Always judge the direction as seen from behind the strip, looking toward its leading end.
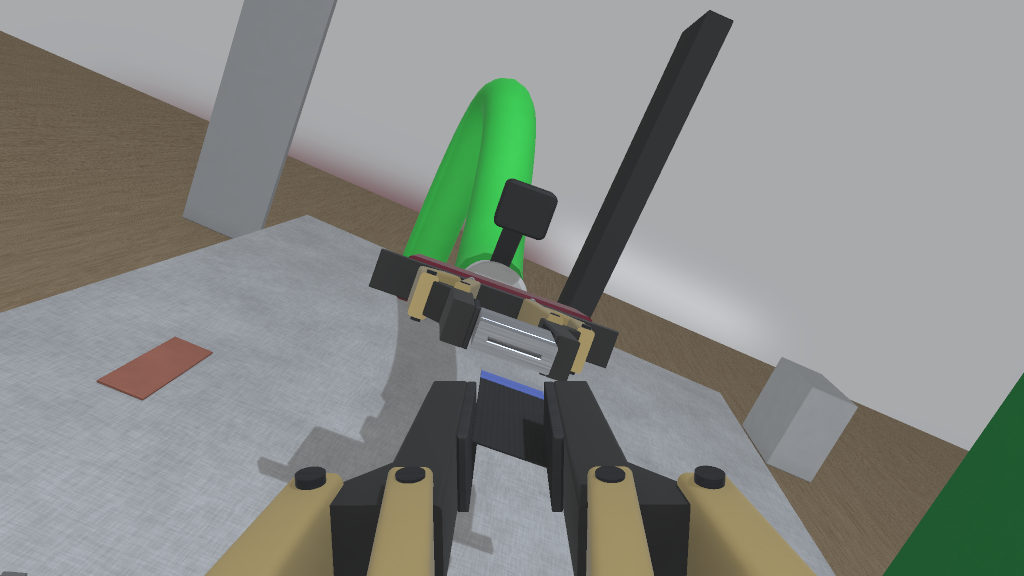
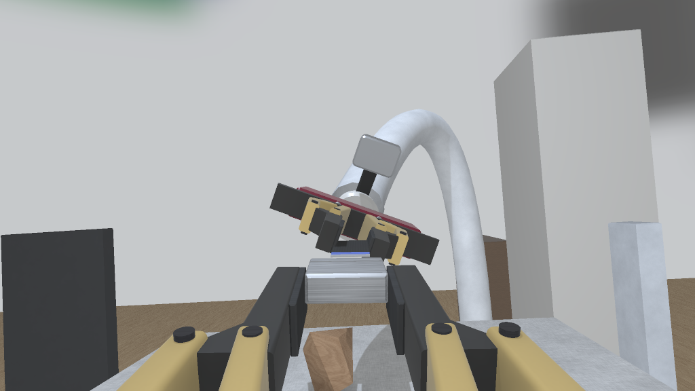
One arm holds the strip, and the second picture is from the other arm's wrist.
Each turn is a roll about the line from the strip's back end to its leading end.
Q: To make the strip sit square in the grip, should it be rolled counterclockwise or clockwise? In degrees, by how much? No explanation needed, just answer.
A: Counterclockwise, 20°
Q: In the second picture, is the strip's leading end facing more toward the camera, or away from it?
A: Toward
